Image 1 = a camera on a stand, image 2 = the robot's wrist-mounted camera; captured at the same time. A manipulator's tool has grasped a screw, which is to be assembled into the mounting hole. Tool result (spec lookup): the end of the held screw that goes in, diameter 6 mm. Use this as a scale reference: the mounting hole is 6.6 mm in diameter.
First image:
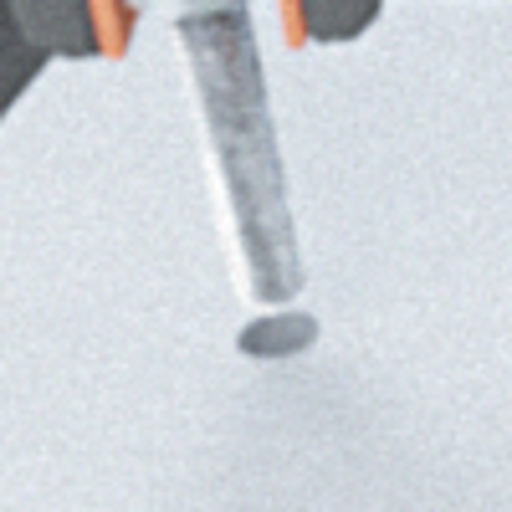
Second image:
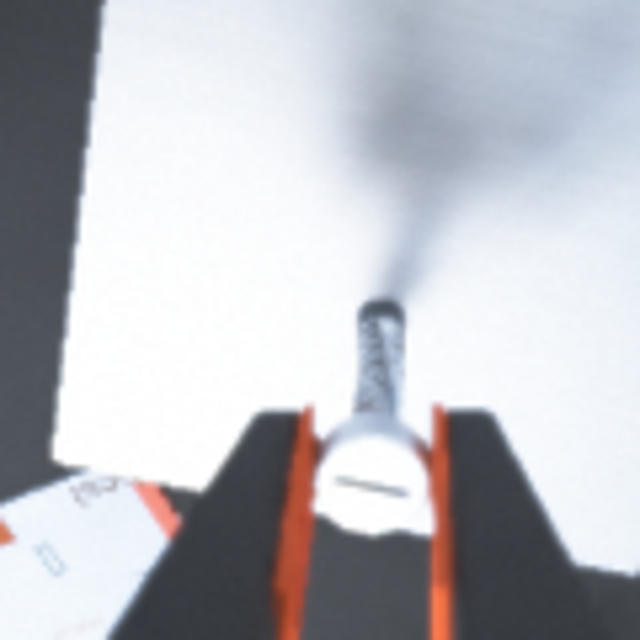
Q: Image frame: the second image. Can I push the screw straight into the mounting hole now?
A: Yes. It's lined up and straight, so slide it straight in.
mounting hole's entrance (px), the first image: (278, 334)
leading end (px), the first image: (269, 293)
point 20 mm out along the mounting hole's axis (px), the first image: (229, 112)
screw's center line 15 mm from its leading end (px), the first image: (233, 125)
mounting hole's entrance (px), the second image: (380, 322)
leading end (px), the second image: (379, 339)
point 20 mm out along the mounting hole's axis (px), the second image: (375, 405)
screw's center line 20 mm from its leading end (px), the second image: (375, 424)
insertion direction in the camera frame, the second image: [0.00, -0.52, 0.85]
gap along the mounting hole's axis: 4 mm
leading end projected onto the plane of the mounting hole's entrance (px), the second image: (380, 323)
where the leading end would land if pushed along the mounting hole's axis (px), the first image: (278, 336)
